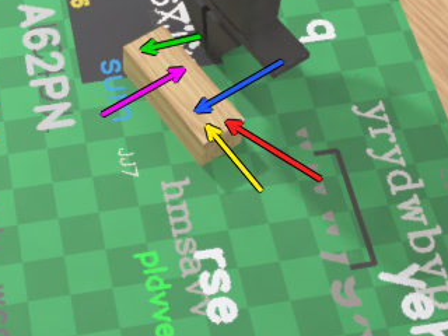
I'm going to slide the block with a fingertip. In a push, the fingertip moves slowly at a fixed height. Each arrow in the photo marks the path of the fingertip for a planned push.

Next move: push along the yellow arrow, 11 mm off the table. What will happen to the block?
It slides along with almost no turn.
